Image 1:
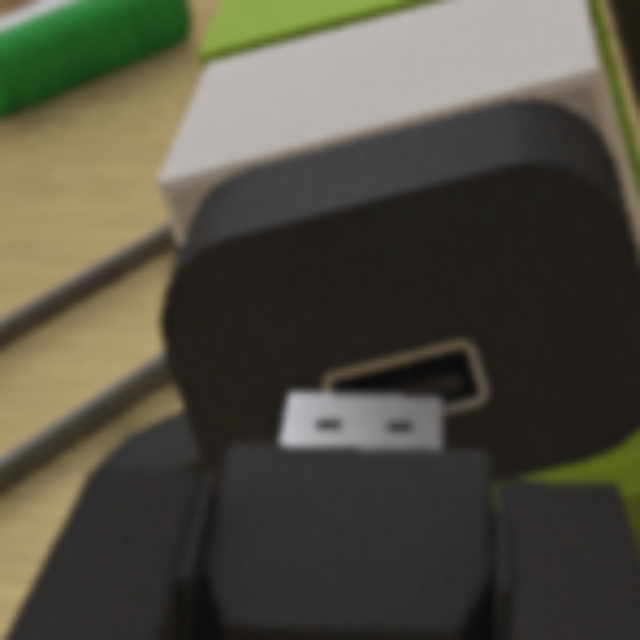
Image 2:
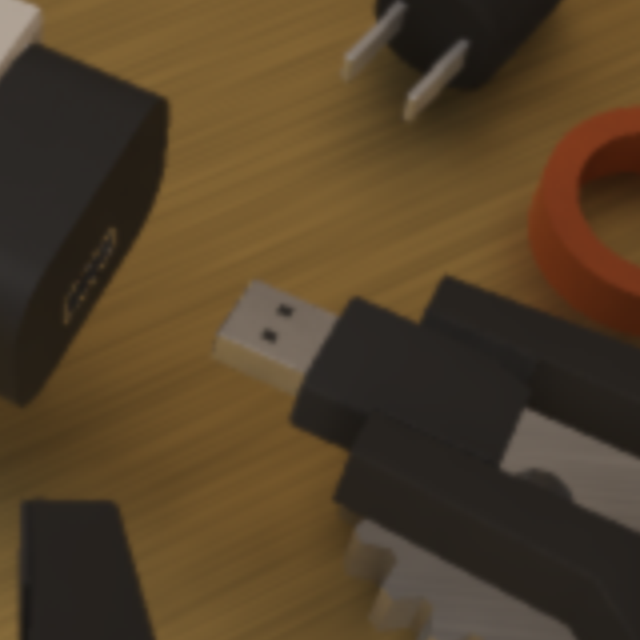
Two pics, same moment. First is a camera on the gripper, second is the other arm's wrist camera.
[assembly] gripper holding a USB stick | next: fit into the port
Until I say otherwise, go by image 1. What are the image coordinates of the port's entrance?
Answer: [405, 388]

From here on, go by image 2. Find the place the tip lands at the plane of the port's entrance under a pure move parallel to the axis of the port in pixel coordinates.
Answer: [87, 250]

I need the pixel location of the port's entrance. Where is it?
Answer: [88, 275]

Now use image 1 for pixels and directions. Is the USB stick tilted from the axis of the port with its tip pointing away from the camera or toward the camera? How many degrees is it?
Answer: away, 0.2 degrees

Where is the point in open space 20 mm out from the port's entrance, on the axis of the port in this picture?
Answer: [397, 493]

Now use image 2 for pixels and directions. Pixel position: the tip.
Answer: [231, 317]

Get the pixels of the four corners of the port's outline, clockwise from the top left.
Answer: [111, 229], [110, 250], [65, 322], [65, 302]

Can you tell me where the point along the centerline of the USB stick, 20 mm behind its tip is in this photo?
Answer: [380, 384]

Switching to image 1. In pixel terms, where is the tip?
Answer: [366, 420]

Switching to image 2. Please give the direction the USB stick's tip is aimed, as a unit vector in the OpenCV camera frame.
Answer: [-0.88, -0.40, 0.24]

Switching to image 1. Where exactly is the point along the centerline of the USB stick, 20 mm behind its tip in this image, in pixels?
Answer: [354, 542]

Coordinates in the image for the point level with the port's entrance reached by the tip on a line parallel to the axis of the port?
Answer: [377, 321]

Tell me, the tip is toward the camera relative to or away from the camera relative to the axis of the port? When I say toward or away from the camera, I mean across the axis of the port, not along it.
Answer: toward

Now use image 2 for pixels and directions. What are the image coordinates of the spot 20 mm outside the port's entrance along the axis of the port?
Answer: [226, 339]

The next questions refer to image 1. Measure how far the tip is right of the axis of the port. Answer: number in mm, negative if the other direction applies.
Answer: -3

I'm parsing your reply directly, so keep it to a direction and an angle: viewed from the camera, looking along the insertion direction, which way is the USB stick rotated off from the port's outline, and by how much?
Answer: clockwise 17.7°

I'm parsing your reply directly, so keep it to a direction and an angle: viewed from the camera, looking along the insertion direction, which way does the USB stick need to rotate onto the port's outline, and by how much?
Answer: counterclockwise 17.7°

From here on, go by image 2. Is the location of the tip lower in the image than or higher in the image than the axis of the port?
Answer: higher

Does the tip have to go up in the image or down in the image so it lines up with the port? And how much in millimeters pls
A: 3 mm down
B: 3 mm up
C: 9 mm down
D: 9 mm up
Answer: A
